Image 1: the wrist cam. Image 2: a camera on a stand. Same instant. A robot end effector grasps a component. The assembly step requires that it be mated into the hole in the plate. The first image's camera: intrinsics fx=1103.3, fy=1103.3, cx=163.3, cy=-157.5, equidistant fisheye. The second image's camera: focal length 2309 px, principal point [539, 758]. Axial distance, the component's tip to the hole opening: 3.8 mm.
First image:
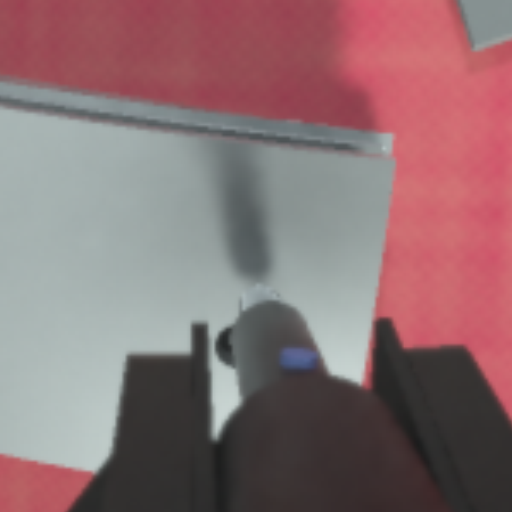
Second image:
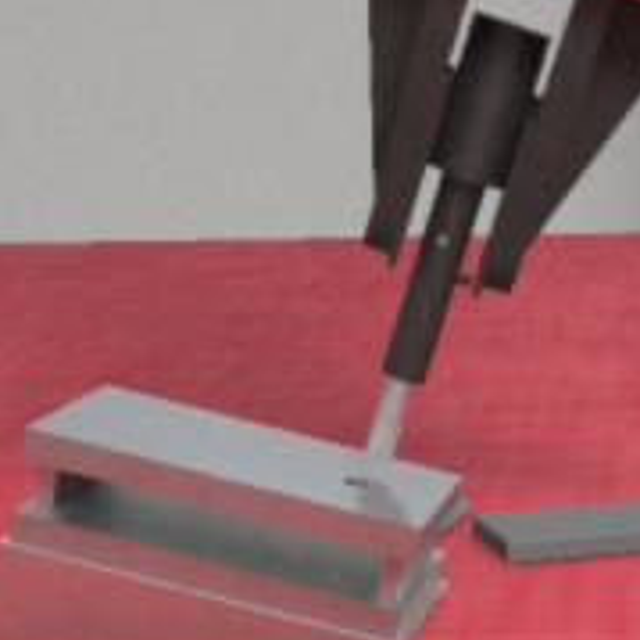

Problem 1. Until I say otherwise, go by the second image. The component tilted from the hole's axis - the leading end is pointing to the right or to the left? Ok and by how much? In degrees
Left, 5.5°
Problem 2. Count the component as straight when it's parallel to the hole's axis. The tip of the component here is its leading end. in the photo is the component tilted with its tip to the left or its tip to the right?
left
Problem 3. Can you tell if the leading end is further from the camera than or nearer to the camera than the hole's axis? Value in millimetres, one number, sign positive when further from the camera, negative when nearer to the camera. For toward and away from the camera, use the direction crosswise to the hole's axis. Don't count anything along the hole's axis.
5.8
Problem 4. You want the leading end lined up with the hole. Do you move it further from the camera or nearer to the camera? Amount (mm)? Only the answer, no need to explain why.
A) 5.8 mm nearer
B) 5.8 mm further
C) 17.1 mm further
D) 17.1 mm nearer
A
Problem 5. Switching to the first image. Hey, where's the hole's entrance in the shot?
[238, 346]
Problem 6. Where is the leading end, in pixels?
[260, 305]
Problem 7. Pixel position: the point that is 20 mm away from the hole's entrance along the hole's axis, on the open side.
[228, 403]
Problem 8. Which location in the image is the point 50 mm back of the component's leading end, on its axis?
[313, 477]
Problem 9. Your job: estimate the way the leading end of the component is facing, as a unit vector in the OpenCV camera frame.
[0.02, 0.19, 0.98]
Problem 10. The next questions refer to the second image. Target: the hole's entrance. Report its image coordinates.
[356, 482]
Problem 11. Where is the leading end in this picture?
[377, 456]
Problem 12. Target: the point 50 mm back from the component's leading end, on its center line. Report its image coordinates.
[470, 159]
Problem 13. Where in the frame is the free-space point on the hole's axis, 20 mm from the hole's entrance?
[380, 363]
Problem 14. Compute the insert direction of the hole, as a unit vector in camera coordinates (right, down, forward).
[-0.22, 0.92, 0.33]
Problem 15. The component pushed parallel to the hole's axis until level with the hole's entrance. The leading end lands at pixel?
[373, 478]
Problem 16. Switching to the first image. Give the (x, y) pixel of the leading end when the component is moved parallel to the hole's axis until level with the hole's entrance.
[260, 297]
